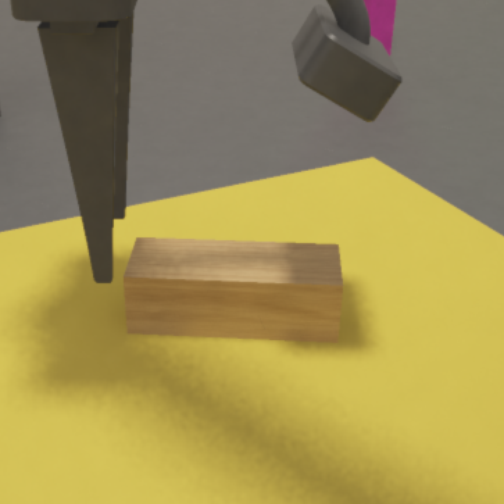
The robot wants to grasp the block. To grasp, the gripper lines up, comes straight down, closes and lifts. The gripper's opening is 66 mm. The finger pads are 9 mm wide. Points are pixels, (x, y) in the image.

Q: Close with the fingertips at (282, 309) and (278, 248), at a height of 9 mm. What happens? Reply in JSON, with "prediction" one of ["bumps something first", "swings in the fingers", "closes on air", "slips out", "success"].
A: {"prediction": "bumps something first"}
